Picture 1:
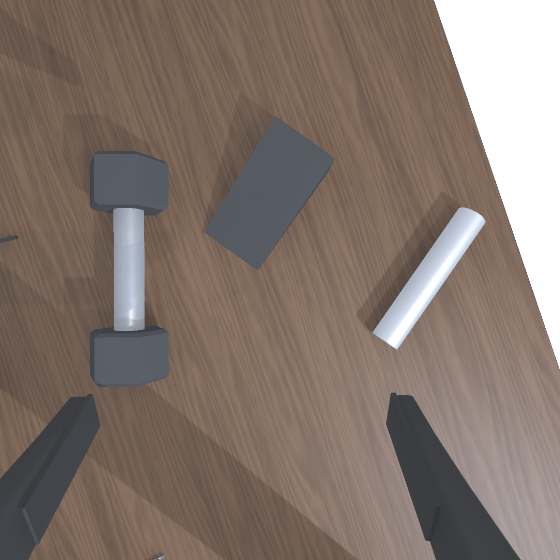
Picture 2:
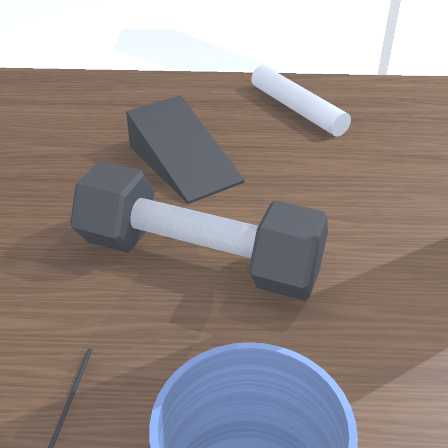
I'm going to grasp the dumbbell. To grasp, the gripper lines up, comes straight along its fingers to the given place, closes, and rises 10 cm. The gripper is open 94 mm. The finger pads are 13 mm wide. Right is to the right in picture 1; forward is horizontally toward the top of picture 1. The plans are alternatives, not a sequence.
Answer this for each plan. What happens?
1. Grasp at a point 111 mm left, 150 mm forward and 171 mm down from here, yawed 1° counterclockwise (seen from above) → The fingers miss it, and close on air.
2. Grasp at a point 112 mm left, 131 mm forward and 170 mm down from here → The fingers miss it, and close on air.
